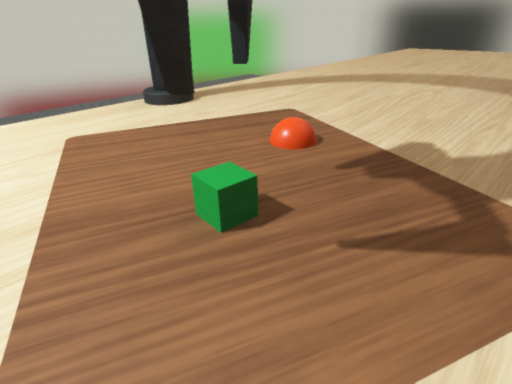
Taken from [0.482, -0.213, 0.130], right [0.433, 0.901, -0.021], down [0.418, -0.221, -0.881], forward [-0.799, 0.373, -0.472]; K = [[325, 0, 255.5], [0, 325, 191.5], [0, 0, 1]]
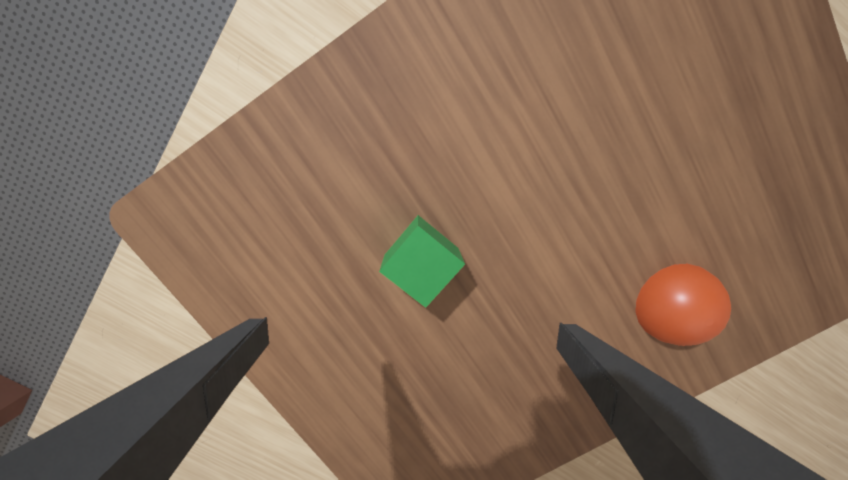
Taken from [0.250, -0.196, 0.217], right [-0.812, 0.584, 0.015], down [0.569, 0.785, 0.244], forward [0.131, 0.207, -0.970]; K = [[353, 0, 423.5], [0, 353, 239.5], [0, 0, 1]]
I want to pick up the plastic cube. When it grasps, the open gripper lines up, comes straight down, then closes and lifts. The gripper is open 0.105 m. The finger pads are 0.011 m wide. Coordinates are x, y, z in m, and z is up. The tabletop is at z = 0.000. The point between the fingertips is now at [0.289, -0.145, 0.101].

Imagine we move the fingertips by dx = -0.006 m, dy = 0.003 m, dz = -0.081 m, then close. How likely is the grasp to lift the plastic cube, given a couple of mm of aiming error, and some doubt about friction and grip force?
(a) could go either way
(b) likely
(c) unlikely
b

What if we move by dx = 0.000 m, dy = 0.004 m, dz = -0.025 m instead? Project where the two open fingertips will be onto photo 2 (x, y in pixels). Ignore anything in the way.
[299, 309] and [540, 313]

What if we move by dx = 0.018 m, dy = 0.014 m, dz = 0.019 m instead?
[231, 421] and [553, 425]

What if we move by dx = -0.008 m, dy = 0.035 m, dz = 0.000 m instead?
[346, 386] and [621, 389]

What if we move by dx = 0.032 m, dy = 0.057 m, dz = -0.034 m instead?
[325, 413] and [534, 416]
